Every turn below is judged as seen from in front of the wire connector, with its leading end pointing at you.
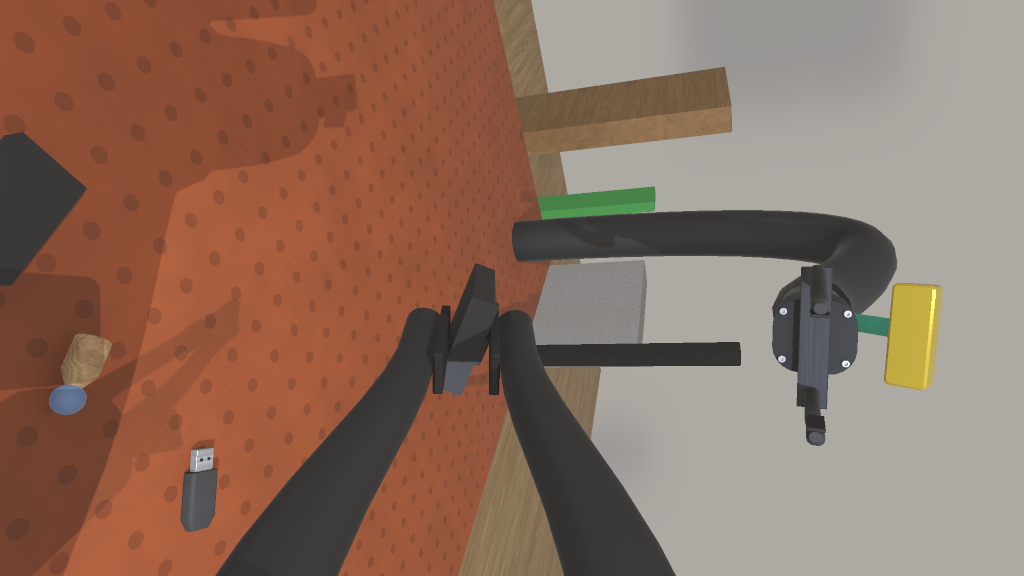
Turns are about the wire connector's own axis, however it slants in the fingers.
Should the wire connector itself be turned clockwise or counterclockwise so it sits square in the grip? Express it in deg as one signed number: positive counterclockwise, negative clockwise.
-20
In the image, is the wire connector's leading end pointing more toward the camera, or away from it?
away
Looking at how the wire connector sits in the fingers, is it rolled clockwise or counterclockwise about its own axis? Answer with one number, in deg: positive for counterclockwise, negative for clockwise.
20
